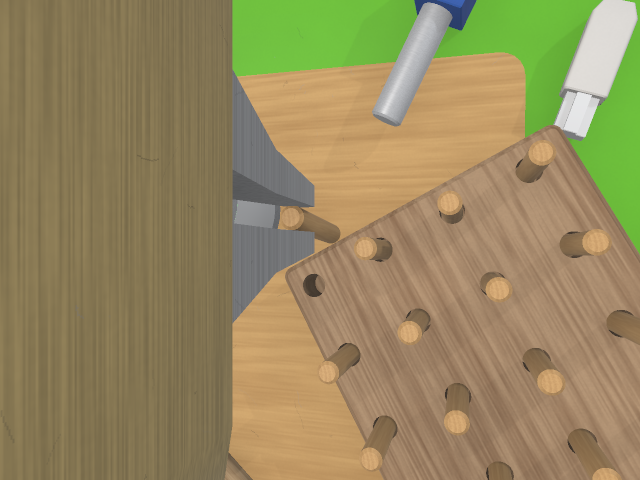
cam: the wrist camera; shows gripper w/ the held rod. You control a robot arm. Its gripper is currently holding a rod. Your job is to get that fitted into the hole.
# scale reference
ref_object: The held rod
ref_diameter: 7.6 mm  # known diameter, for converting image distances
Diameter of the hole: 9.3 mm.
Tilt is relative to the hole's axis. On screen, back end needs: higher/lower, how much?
Lower, 3.5°

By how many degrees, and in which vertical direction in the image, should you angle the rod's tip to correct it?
3.5° up

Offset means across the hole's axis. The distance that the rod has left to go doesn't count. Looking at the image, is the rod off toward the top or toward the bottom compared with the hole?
It's off toward the top of the image.

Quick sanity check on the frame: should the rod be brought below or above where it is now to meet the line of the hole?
Below

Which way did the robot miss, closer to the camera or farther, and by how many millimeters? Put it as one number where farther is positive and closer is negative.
-8.2 mm

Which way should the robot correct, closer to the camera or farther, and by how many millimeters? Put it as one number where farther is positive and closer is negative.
+8.2 mm

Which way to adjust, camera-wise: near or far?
Far.
